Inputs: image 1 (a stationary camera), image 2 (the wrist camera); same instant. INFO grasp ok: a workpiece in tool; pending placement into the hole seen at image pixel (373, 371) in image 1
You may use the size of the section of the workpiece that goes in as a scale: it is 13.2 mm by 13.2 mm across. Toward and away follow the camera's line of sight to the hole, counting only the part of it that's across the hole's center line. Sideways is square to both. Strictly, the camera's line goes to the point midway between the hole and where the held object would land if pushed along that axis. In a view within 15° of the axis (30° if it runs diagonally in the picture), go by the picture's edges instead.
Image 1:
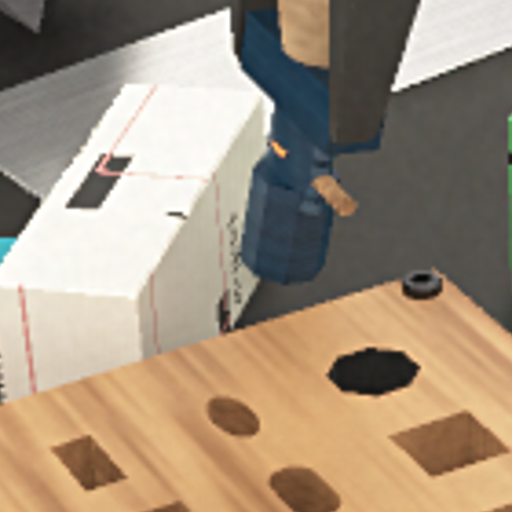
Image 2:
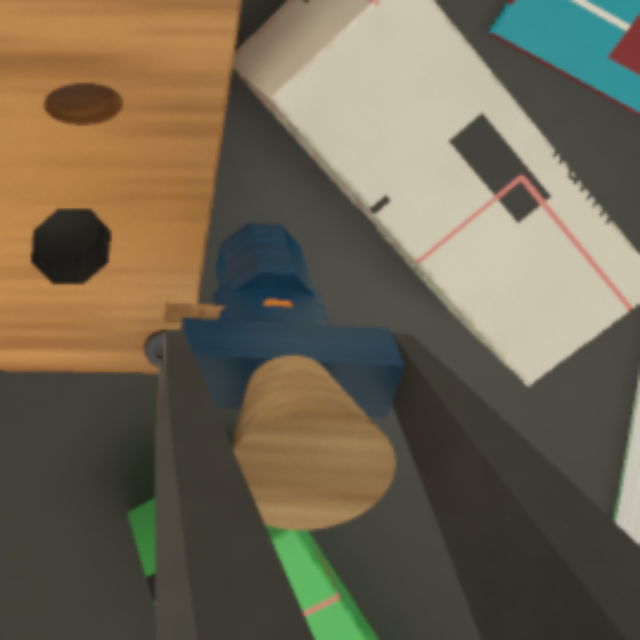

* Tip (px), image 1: (281, 264)

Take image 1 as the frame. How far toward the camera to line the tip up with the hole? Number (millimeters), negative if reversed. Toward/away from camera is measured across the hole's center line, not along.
+28.3

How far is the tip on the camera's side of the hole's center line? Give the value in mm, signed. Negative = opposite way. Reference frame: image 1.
-28.3
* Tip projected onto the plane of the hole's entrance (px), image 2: (250, 248)

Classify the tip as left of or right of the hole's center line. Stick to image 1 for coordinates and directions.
Left

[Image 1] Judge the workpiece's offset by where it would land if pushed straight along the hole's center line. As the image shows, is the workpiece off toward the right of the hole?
No
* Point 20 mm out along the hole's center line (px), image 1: (367, 260)
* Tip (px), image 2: (256, 256)
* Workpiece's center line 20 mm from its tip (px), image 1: (299, 155)
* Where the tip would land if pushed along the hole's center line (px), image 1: (282, 287)

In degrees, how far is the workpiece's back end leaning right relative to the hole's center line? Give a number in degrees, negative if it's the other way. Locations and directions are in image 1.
+12

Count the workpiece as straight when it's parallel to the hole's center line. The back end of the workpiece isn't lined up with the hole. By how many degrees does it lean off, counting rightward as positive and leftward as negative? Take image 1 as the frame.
+12°
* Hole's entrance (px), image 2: (70, 246)
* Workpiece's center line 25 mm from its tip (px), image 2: (276, 336)
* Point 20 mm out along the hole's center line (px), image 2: (84, 286)

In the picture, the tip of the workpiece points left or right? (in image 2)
right

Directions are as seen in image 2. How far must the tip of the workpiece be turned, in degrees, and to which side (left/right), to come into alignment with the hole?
10 degrees, left
